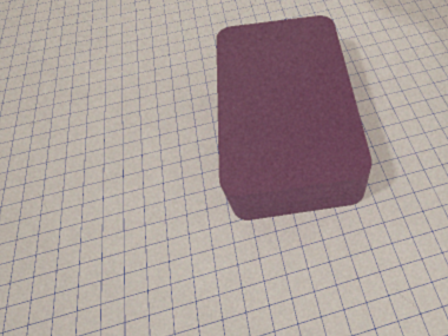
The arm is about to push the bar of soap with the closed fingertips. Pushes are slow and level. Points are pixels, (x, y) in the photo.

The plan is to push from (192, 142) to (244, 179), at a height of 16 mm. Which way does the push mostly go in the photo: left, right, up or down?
right

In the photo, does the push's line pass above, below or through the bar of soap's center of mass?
Below it

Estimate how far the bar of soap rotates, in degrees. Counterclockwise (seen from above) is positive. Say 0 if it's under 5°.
16
